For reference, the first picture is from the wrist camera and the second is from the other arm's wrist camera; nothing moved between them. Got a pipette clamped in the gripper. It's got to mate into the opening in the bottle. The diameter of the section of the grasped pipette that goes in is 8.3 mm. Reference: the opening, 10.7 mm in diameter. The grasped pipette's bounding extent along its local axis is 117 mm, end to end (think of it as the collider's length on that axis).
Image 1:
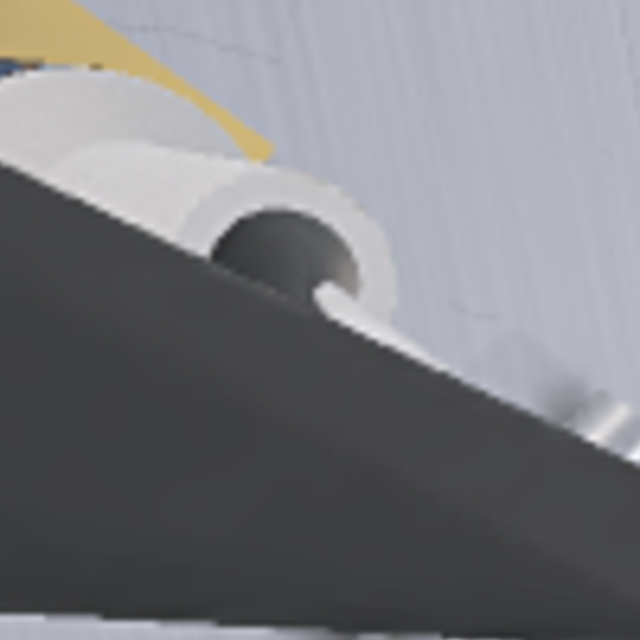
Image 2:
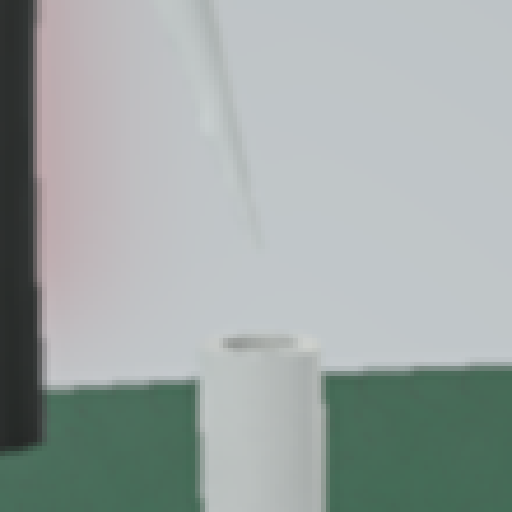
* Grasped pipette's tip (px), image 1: [327, 294]
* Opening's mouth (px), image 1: [284, 281]
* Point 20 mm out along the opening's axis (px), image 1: [378, 306]
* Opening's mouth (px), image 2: [259, 342]
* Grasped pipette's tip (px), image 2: [257, 250]
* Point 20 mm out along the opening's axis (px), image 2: [254, 193]
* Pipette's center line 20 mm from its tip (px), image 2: [215, 104]
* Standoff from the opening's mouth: 12.3 mm
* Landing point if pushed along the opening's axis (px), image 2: [260, 341]
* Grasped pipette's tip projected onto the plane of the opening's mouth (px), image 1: [271, 279]

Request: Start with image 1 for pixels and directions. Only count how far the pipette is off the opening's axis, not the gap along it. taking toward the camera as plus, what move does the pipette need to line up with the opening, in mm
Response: -0.9 mm

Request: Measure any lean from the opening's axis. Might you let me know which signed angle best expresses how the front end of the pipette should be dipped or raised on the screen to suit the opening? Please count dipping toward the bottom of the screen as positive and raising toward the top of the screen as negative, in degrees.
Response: +14°

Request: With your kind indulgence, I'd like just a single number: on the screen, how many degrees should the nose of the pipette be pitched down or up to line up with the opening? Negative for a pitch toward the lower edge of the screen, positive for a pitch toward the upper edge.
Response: -14°
